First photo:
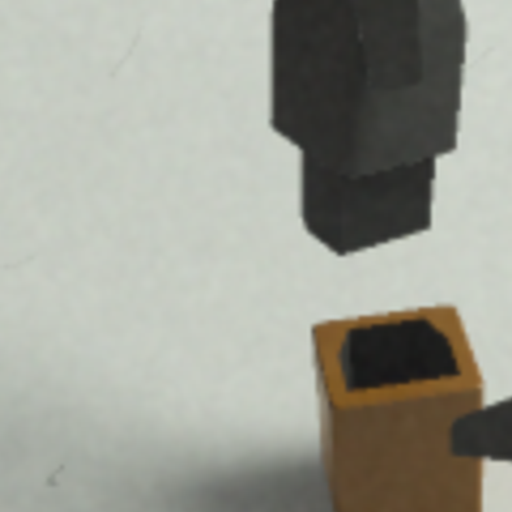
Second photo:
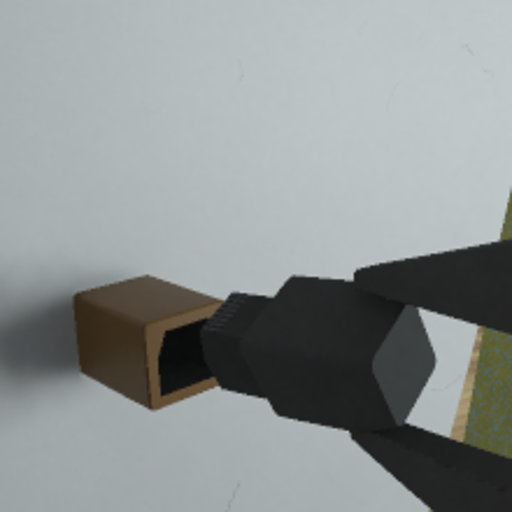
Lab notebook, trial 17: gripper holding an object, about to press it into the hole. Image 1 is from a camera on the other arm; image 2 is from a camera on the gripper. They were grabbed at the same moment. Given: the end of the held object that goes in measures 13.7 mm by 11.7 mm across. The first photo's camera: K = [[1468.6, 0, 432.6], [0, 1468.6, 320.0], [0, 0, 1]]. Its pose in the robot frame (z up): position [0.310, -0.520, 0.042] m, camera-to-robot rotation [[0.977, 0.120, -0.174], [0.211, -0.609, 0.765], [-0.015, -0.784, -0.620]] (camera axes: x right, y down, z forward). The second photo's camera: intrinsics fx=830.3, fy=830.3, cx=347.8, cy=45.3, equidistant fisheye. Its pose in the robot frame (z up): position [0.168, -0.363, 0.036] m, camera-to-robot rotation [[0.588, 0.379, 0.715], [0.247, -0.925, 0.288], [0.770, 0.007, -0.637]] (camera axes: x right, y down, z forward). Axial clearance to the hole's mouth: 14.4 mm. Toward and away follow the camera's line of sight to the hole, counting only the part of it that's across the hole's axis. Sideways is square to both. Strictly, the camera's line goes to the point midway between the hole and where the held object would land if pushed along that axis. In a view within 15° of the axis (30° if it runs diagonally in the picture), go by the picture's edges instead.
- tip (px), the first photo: (357, 224)
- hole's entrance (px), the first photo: (395, 352)
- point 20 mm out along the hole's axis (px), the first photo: (390, 222)
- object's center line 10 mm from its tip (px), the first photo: (361, 151)
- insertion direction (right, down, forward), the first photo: [0.01, 0.78, 0.62]
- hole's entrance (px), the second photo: (189, 355)
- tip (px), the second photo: (229, 336)
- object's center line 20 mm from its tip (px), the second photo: (328, 352)
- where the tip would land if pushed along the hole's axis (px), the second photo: (174, 315)
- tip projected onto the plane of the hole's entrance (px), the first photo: (362, 315)

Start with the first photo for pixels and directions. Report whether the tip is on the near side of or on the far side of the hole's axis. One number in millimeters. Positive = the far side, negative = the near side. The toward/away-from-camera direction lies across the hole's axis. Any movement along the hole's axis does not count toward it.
8.0

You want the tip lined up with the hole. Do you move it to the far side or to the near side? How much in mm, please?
near side, 8.0 mm

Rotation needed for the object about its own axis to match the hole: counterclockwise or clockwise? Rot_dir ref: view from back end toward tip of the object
clockwise

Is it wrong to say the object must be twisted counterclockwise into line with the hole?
Yes

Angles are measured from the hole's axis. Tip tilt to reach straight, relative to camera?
6° away from the camera.

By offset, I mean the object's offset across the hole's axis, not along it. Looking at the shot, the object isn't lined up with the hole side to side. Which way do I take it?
Right

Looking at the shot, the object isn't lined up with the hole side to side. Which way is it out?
Left

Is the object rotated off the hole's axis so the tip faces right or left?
left

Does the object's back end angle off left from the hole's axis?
no

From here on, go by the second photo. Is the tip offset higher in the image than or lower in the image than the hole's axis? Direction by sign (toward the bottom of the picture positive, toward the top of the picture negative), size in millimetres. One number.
-5.7

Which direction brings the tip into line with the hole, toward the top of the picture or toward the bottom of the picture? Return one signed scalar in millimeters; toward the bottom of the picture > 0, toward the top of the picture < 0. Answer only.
5.7

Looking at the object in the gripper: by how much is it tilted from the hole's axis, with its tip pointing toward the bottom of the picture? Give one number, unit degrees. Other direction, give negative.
8

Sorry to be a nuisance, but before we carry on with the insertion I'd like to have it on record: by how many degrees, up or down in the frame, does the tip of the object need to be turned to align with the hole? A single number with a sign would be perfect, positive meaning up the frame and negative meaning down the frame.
+8°
